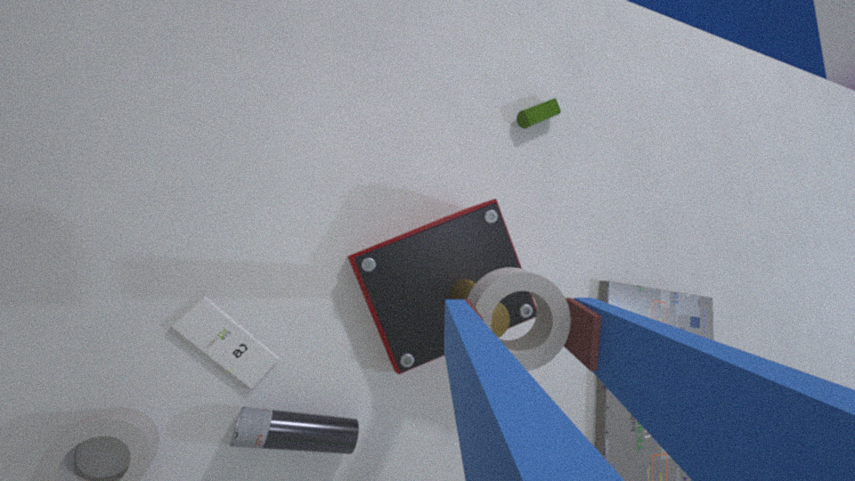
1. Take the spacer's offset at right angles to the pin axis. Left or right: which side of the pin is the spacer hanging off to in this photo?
right

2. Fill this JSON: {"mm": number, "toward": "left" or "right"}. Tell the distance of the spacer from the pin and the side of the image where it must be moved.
{"mm": 4.2, "toward": "left"}

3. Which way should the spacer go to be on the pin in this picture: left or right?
left

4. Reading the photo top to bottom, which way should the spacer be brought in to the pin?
Toward the bottom

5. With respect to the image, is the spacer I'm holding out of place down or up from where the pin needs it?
up

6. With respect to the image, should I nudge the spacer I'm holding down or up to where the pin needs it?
down
